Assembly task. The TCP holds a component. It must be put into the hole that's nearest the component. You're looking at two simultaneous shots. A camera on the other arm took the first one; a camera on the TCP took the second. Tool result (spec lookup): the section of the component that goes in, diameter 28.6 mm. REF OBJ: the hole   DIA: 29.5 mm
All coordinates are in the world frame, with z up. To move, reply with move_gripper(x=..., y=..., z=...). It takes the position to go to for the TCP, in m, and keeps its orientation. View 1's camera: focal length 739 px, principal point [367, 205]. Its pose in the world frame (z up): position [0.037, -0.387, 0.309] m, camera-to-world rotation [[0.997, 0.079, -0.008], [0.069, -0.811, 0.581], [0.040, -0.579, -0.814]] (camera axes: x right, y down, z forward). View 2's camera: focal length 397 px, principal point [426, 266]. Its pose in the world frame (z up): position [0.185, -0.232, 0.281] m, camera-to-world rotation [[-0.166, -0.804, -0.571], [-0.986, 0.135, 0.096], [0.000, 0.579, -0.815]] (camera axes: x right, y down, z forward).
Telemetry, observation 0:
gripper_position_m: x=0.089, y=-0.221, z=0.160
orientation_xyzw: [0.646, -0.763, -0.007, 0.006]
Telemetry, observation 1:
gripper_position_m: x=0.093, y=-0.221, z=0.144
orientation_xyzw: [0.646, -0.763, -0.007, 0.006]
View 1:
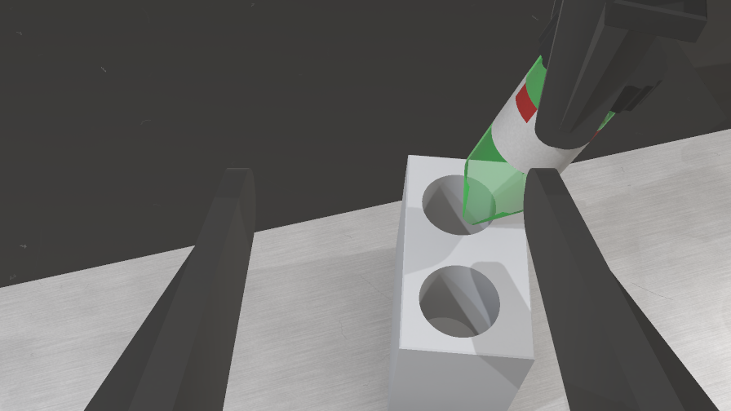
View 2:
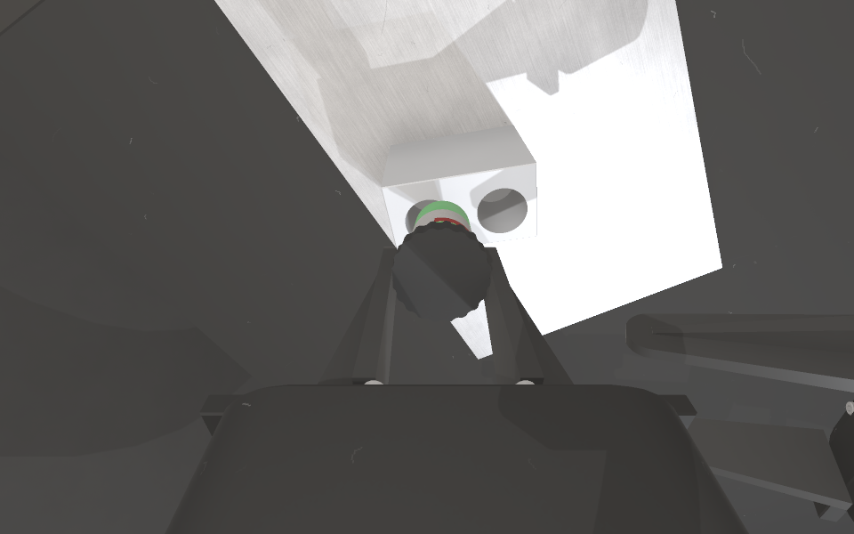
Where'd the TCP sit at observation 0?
x=0.089, y=-0.221, z=0.160

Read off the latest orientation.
[0.646, -0.763, -0.007, 0.006]

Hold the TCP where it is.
move_gripper(x=0.093, y=-0.221, z=0.144)

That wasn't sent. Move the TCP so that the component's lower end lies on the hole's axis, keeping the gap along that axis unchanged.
move_gripper(x=0.089, y=-0.213, z=0.144)
